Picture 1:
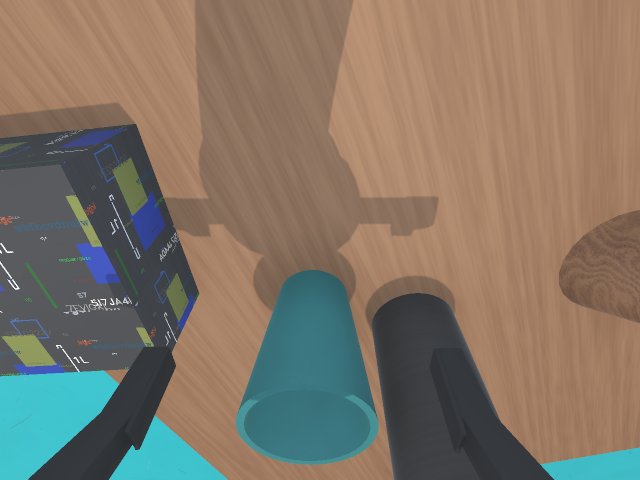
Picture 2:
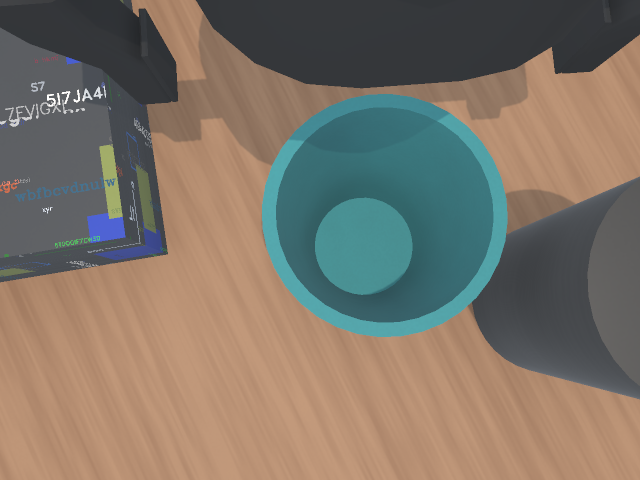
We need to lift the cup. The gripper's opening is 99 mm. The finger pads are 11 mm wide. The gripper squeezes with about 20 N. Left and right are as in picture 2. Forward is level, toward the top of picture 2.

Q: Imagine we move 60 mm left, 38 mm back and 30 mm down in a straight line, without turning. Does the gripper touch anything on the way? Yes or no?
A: Yes
